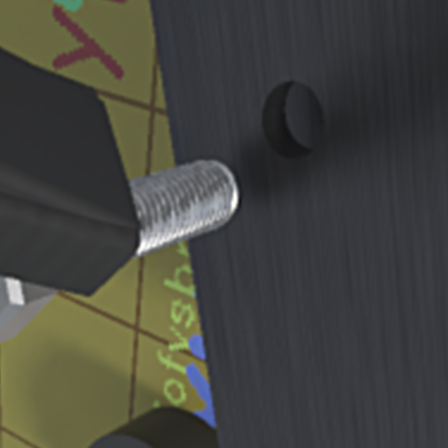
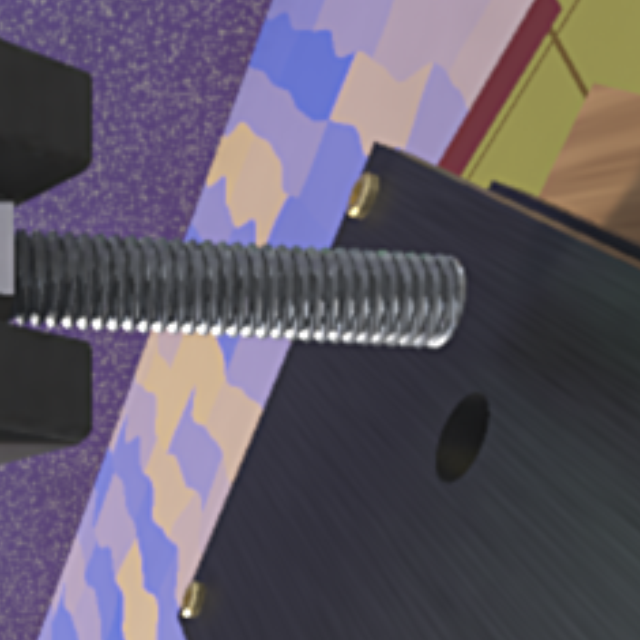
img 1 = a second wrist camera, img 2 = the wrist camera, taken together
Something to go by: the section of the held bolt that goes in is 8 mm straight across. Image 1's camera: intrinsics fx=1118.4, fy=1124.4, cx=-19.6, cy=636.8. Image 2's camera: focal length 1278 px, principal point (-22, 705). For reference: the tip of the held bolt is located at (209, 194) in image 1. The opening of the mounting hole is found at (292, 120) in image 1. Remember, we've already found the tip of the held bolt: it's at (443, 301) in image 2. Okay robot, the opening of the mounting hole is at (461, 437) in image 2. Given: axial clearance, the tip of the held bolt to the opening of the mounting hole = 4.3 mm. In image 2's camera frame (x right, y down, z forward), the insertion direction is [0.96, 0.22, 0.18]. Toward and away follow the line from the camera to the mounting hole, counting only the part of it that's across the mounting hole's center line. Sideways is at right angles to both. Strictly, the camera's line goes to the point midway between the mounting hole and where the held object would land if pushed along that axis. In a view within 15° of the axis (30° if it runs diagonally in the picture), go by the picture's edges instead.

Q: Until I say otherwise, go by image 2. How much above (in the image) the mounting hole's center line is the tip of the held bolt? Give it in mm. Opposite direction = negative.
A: 10.5
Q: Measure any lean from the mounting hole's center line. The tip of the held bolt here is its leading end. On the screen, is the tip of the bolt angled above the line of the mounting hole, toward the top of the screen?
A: Yes
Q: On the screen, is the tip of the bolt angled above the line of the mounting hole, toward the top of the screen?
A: Yes
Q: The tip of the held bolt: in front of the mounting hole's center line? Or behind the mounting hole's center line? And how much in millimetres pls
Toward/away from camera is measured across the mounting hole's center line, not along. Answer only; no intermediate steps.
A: behind, 4.4 mm
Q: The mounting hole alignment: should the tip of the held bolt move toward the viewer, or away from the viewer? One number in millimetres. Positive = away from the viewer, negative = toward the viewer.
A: -4.4
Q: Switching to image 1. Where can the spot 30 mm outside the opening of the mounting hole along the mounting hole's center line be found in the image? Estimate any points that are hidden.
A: (107, 199)
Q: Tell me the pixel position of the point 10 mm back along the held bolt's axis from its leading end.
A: (165, 208)
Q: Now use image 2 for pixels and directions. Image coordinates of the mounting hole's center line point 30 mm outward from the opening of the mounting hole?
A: (147, 346)
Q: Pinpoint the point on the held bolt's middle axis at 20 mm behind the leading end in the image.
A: (230, 289)
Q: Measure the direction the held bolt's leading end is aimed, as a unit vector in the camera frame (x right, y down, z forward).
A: [0.99, 0.00, 0.17]
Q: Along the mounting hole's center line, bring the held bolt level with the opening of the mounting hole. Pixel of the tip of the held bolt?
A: (486, 315)
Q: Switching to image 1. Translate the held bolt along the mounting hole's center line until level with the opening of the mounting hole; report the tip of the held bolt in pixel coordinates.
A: (232, 184)
